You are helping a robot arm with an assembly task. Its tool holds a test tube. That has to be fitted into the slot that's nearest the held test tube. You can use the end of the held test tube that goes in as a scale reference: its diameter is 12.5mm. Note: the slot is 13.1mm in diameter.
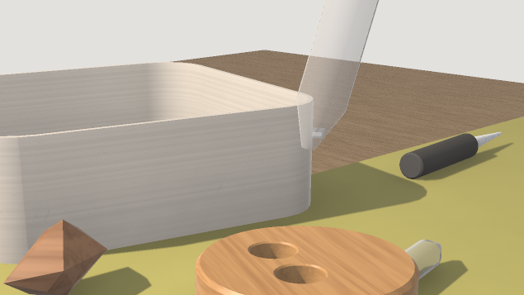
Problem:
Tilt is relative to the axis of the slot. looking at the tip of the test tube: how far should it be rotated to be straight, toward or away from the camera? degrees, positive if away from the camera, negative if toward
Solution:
+15.3°

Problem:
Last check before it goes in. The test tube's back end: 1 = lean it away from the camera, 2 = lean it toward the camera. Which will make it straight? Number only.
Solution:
2

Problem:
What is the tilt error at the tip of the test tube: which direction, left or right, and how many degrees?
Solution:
Left, 15.1°

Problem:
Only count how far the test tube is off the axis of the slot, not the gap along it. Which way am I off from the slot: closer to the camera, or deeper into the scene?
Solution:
Deeper into the scene.

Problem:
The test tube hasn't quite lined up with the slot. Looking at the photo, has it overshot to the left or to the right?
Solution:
It has overshot to the right.

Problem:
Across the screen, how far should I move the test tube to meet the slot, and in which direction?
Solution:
0.9 mm to the left

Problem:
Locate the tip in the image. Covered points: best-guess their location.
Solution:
[307, 149]

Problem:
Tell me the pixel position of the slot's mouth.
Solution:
[300, 273]

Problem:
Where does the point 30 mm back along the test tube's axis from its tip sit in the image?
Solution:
[343, 30]

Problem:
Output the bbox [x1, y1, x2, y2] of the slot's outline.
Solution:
[275, 263, 326, 283]

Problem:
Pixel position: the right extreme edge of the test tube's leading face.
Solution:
[313, 150]

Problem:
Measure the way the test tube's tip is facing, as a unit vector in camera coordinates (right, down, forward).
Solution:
[-0.28, 0.96, 0.10]

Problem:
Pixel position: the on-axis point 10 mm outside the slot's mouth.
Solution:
[301, 236]

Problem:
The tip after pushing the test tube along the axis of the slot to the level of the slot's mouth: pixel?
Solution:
[304, 269]
